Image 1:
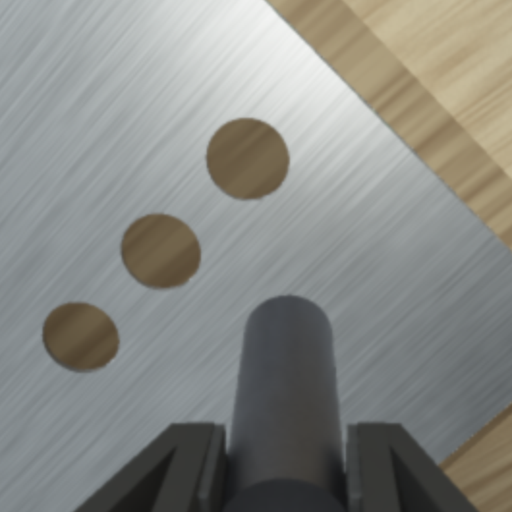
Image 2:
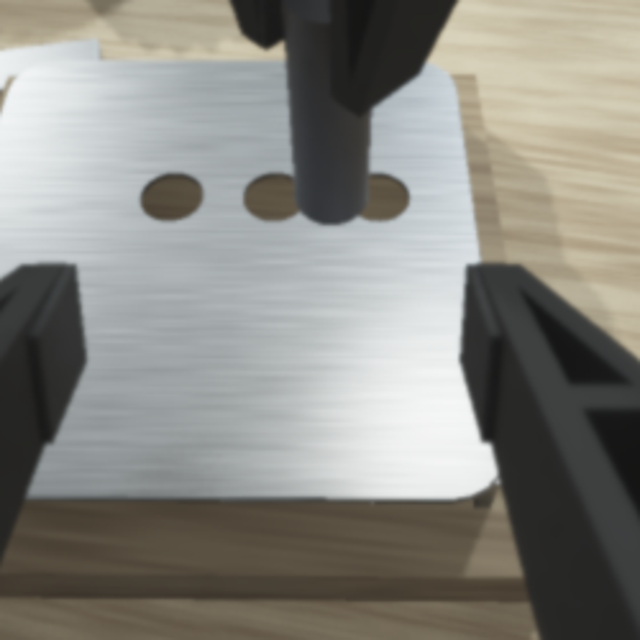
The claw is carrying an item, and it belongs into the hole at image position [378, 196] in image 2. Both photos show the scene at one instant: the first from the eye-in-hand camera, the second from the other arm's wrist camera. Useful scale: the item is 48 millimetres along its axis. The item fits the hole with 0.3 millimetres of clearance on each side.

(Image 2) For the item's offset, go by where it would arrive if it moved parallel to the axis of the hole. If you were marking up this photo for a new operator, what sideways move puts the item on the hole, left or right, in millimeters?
Right, 9.2 mm
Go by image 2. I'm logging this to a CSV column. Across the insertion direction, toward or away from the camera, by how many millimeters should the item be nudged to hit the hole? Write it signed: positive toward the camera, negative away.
-21.1
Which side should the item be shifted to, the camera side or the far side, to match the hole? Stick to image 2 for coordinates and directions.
The far side, 21.1 mm.
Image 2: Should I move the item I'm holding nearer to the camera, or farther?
I should move it farther.
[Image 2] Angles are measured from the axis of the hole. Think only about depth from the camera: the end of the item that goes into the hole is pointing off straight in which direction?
Away from the camera
